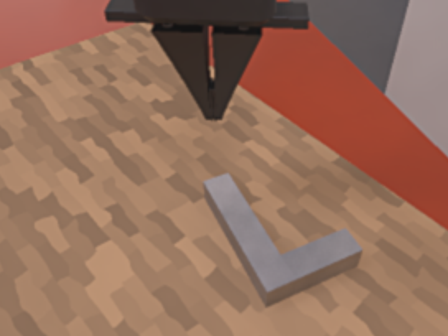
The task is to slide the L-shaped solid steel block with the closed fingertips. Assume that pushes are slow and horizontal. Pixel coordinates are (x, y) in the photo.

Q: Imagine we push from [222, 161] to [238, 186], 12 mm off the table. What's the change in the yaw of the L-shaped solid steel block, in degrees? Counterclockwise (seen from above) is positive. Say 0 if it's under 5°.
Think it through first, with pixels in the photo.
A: In the photo, it goes mostly down.
The center of mass is at [269, 243].
The push's line passes through the center of mass.
Pushing down, through the center of mass, slides it with almost no turn.
Answer: 0
